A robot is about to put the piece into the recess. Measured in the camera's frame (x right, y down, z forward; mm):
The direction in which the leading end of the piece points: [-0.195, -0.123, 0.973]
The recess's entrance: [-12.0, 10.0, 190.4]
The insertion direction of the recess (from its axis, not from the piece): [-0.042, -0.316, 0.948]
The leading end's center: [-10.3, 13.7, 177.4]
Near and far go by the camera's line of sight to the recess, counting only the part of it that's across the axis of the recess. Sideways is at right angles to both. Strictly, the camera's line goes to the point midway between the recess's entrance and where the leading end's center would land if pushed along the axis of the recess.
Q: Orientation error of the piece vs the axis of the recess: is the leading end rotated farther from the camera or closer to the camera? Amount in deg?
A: Farther, 12°
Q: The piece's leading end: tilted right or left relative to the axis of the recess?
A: Left
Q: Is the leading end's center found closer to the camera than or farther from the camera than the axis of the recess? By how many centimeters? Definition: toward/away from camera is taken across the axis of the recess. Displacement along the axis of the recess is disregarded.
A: Closer, 0.07 cm
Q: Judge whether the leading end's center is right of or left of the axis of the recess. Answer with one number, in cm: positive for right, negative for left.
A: 0.11
